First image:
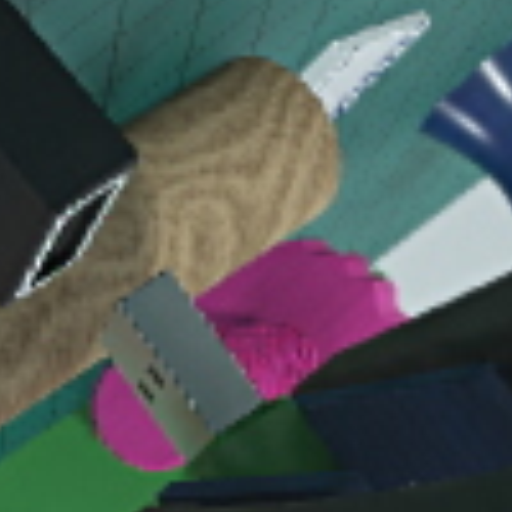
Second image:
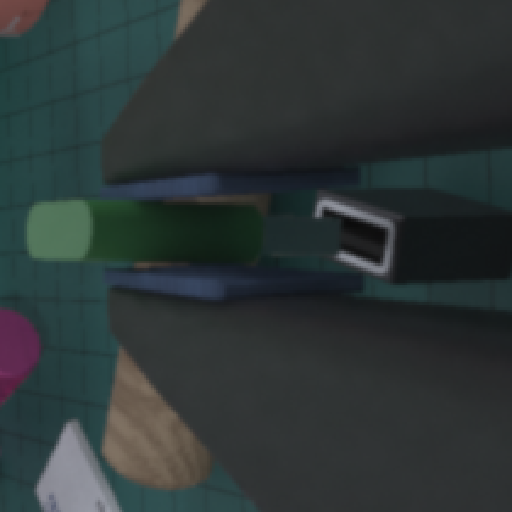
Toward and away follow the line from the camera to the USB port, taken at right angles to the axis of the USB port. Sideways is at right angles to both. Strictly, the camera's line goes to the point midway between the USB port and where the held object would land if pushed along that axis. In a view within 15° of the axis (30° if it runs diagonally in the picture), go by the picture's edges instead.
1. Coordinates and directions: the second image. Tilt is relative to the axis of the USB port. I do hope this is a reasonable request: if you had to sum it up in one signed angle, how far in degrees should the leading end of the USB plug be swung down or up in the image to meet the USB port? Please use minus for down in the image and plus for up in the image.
+3°
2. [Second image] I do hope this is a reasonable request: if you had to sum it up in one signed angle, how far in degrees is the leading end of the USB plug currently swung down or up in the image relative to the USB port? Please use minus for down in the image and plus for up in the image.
-3°
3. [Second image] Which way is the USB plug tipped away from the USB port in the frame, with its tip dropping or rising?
dropping
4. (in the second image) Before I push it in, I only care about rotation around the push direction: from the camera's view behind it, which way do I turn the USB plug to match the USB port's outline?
Clockwise
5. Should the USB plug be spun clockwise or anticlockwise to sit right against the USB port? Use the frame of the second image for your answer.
clockwise
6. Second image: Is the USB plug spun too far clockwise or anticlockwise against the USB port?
anticlockwise
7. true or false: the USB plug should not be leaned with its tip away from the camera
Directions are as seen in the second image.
false
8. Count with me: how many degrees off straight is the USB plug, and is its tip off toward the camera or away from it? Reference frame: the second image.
3 degrees, toward the camera.
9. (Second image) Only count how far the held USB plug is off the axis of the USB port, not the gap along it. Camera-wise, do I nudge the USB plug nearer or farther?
farther
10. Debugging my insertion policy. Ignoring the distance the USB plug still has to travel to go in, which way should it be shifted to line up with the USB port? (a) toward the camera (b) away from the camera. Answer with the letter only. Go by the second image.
b
